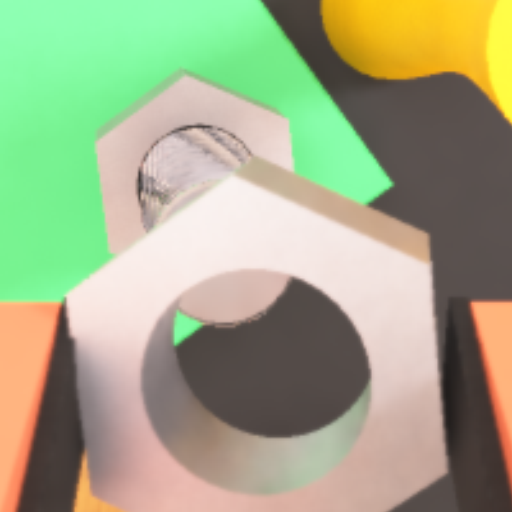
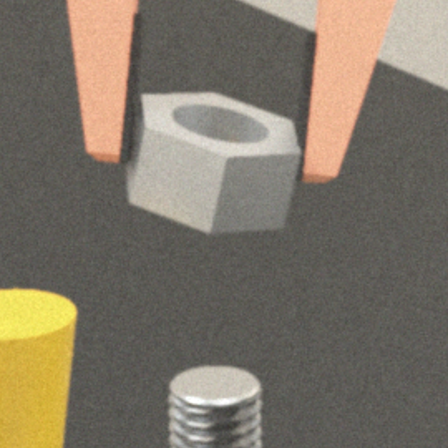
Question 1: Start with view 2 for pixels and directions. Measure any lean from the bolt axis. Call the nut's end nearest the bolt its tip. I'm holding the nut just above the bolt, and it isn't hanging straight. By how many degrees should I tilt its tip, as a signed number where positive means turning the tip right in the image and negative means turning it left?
12°
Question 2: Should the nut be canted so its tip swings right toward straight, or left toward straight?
Right
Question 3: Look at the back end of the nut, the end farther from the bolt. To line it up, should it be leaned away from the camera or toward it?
Away
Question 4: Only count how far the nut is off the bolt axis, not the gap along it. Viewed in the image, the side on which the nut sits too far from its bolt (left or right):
Left
